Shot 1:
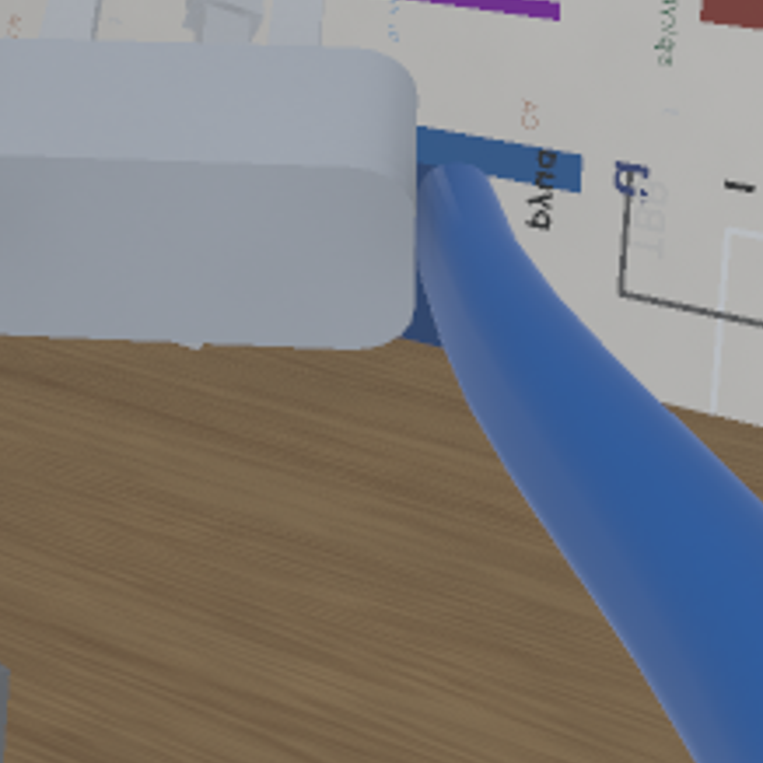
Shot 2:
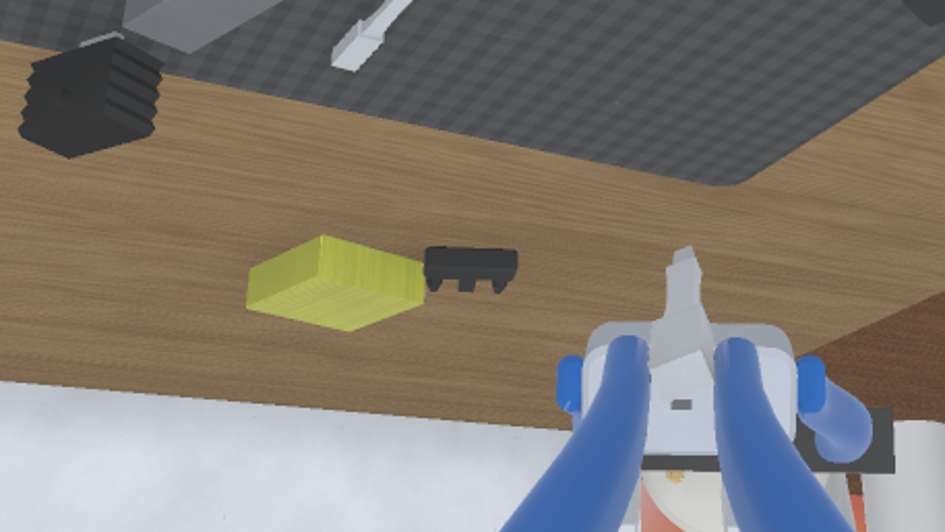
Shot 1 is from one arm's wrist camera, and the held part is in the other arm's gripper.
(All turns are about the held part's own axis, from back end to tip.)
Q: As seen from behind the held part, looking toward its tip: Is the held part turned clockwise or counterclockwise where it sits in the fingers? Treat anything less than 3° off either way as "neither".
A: counterclockwise
